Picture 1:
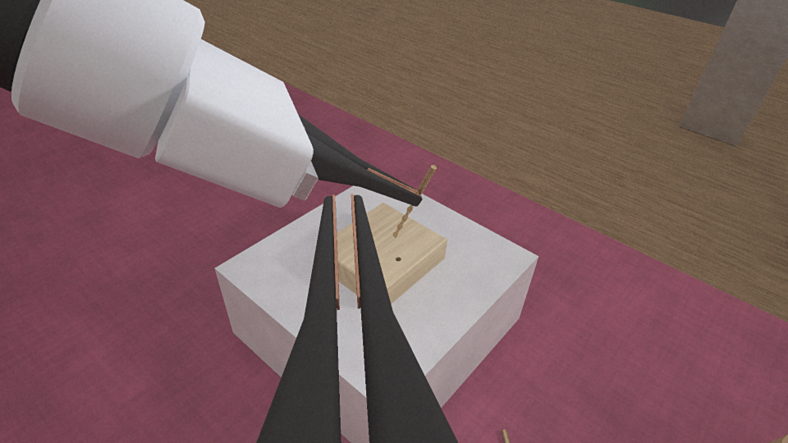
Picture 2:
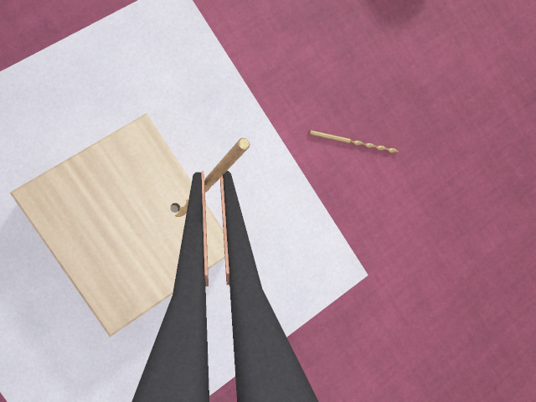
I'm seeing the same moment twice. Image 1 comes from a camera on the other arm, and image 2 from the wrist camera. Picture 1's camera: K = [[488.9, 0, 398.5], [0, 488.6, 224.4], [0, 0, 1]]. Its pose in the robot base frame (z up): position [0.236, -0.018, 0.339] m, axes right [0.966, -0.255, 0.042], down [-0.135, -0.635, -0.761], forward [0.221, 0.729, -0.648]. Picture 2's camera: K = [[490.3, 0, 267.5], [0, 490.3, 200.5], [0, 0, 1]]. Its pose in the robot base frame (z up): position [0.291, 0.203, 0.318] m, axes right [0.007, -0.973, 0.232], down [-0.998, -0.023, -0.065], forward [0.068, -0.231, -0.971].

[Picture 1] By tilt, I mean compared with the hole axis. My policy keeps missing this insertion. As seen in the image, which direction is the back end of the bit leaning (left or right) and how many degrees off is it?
Right, 18 degrees
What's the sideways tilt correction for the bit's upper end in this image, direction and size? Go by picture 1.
Left, 18°
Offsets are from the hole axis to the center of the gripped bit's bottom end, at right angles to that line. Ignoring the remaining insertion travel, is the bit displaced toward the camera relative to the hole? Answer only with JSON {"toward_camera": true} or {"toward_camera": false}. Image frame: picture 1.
{"toward_camera": true}
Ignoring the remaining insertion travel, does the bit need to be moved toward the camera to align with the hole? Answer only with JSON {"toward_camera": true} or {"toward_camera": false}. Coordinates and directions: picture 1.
{"toward_camera": false}
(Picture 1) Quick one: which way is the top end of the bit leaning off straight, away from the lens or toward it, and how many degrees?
Toward the lens, 8°
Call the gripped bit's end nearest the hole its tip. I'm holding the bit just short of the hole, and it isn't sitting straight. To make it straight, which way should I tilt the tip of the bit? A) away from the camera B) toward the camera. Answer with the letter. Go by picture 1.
B
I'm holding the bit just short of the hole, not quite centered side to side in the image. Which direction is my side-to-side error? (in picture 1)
Leftward.
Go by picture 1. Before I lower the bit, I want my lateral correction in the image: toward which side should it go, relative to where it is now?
The right.
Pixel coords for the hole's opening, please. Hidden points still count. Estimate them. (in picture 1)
(398, 259)
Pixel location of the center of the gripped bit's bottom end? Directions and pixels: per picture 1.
(394, 235)
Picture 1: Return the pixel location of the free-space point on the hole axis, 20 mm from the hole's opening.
(399, 235)
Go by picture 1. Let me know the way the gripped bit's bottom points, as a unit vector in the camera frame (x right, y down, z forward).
[-0.35, 0.62, 0.70]
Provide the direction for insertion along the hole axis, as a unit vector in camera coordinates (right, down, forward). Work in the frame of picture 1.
[-0.04, 0.76, 0.65]
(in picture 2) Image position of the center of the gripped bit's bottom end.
(179, 214)
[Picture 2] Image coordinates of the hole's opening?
(175, 207)
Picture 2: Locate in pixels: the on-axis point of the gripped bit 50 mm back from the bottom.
(230, 158)
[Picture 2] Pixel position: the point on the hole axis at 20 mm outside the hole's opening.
(177, 204)
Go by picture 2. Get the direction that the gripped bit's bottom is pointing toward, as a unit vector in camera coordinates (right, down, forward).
[-0.43, 0.32, 0.84]
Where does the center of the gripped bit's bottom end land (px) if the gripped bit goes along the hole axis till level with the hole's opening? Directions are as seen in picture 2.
(176, 216)
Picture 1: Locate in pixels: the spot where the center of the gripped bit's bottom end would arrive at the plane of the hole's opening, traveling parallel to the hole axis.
(393, 260)
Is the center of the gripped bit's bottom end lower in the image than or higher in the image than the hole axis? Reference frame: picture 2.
Lower
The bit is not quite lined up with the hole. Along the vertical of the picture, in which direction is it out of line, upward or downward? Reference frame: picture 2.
Downward
